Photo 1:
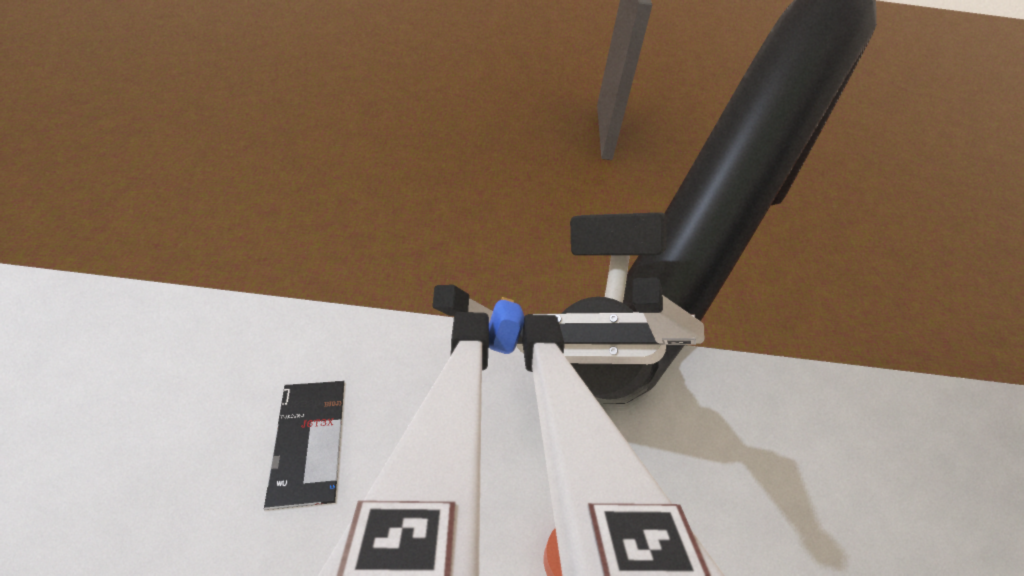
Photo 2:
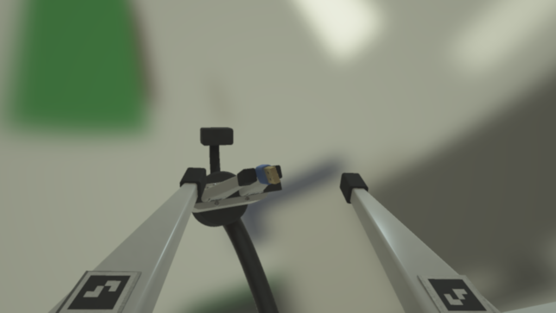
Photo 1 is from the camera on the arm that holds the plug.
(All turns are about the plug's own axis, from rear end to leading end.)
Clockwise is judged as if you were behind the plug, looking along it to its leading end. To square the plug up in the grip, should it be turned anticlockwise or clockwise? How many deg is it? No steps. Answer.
Anticlockwise, 16°

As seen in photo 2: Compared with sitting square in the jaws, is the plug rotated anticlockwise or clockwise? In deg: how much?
Anticlockwise, 16°

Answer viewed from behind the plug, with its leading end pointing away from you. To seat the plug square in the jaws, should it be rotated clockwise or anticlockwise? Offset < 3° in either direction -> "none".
Anticlockwise

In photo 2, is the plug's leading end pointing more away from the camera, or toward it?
Toward
